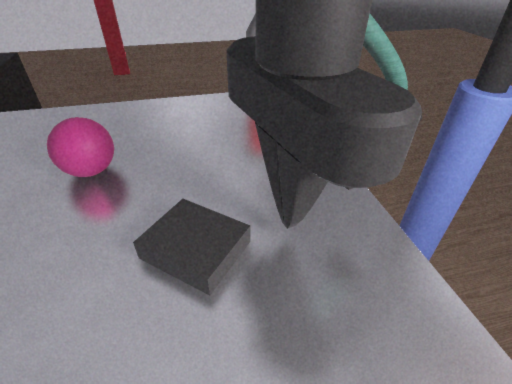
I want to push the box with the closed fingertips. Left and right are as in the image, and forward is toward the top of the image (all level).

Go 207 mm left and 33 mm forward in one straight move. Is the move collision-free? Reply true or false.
false
